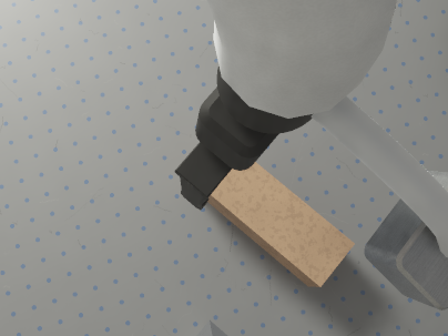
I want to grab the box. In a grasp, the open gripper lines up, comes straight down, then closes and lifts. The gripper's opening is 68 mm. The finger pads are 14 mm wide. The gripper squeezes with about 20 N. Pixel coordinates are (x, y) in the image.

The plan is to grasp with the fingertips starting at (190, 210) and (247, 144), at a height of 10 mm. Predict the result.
It's held firmly, and lifts cleanly.
